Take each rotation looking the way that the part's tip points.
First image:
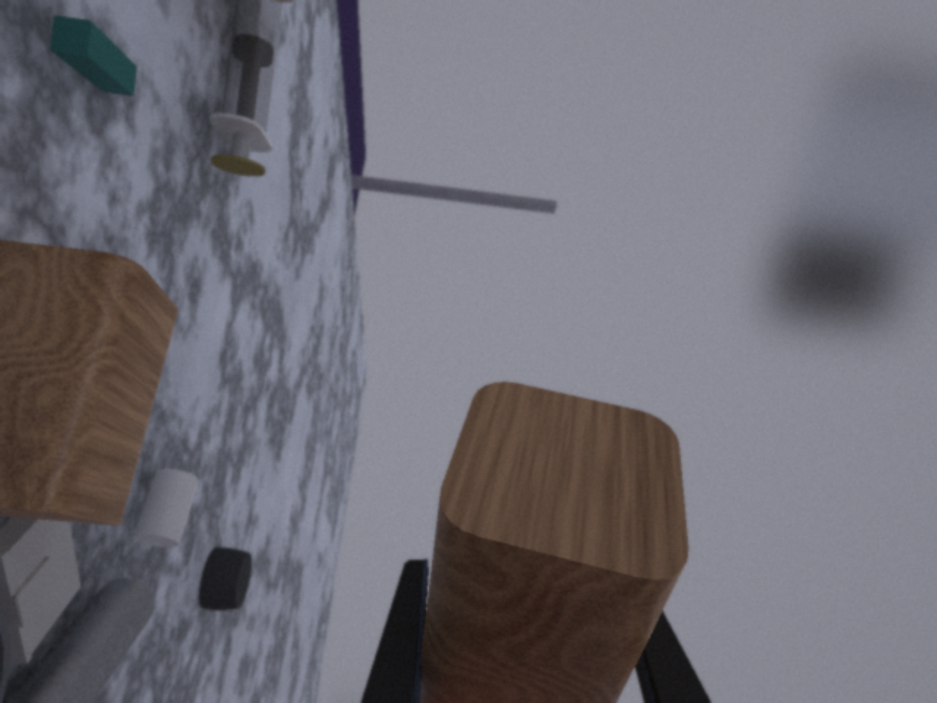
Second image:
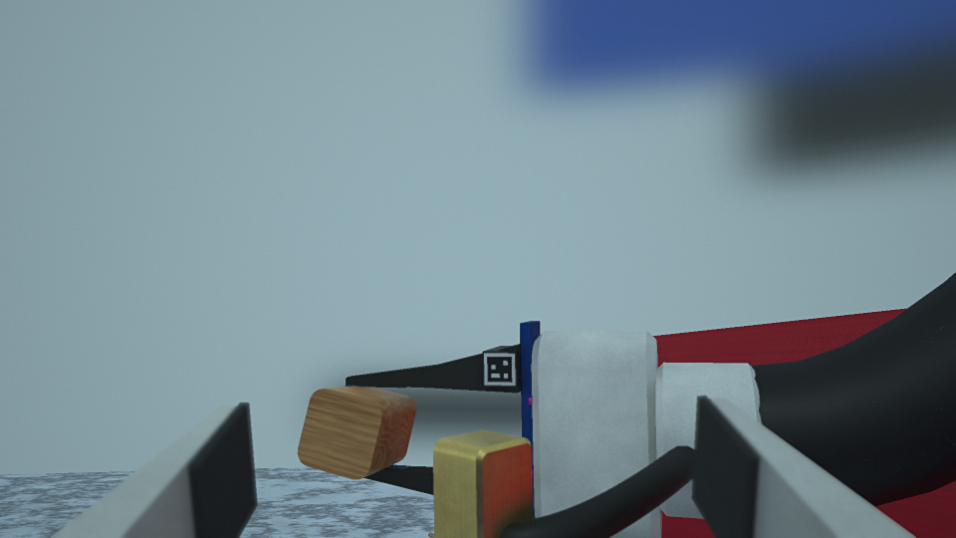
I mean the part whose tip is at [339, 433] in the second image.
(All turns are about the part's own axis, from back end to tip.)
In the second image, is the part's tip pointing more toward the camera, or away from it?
toward

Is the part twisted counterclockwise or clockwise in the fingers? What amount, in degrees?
counterclockwise, 13°
